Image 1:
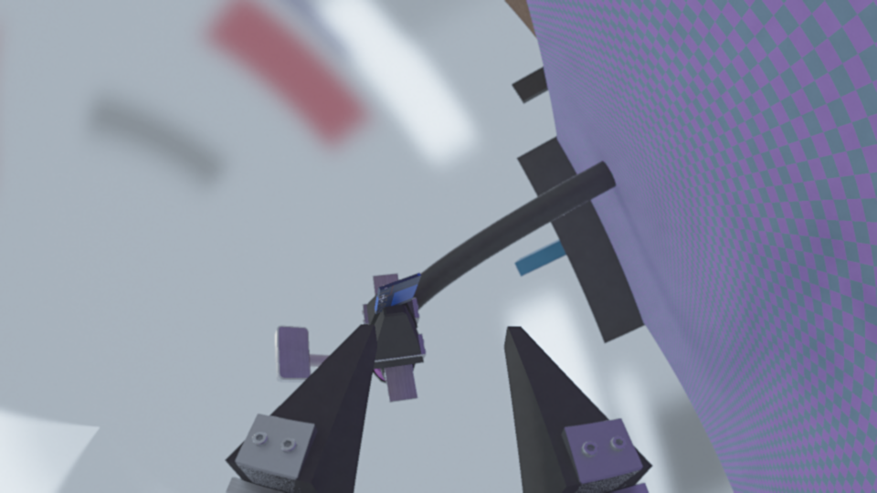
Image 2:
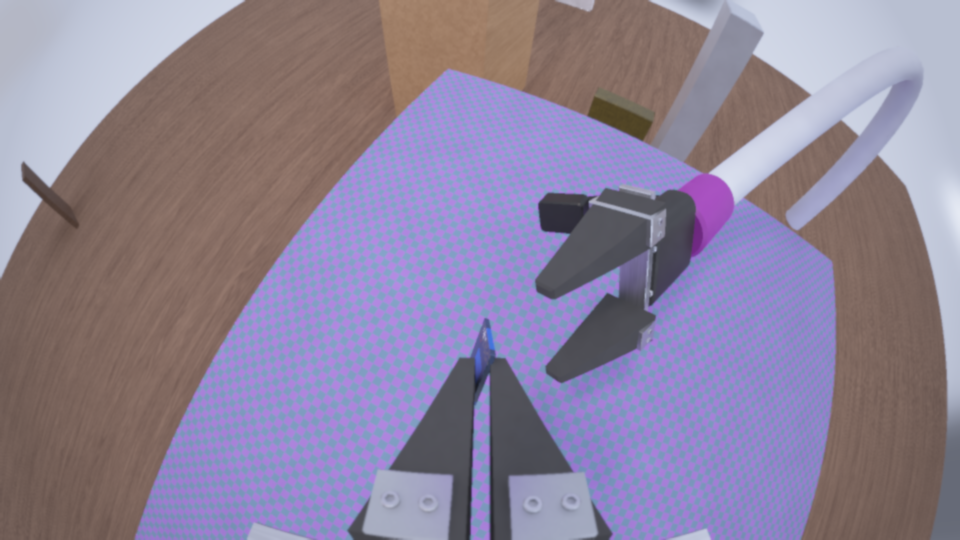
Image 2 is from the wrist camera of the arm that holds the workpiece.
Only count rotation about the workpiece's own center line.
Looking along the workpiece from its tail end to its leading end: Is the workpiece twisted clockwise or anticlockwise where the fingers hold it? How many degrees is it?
18° clockwise

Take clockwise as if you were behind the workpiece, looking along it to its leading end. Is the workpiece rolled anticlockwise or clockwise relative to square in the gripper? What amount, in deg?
18° clockwise

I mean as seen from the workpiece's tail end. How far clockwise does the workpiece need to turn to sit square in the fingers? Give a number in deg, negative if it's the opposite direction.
-18
